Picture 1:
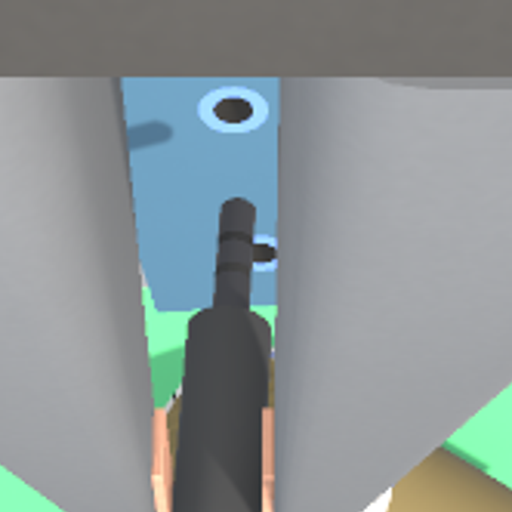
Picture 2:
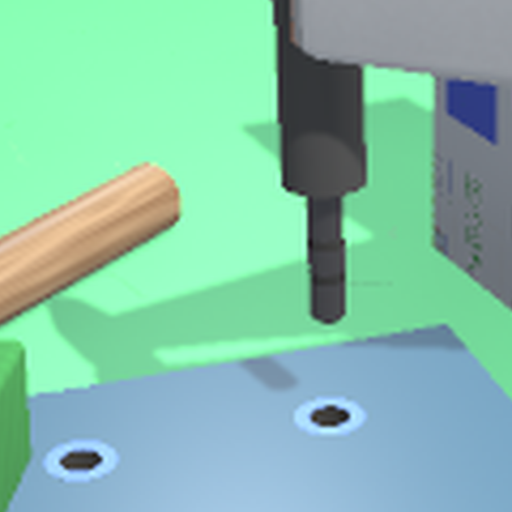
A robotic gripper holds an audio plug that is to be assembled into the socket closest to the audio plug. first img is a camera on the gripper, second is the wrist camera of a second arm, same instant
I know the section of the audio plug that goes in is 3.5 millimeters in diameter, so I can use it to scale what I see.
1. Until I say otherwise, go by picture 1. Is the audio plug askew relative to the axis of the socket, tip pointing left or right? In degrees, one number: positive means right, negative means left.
+3

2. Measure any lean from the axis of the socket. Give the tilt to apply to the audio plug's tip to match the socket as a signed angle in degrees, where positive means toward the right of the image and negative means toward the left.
-3°
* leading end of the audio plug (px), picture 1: (238, 205)
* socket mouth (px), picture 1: (233, 110)
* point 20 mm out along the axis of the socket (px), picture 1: (232, 279)
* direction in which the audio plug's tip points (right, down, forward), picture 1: [0.05, -0.92, 0.39]
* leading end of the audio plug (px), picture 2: (328, 318)
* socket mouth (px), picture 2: (329, 416)
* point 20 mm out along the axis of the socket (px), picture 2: (325, 236)
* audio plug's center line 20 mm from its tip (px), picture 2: (321, 121)
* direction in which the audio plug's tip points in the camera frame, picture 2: [0.04, 0.96, 0.27]
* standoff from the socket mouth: 11.5 mm
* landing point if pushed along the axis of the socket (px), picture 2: (330, 419)
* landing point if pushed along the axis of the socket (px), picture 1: (238, 110)
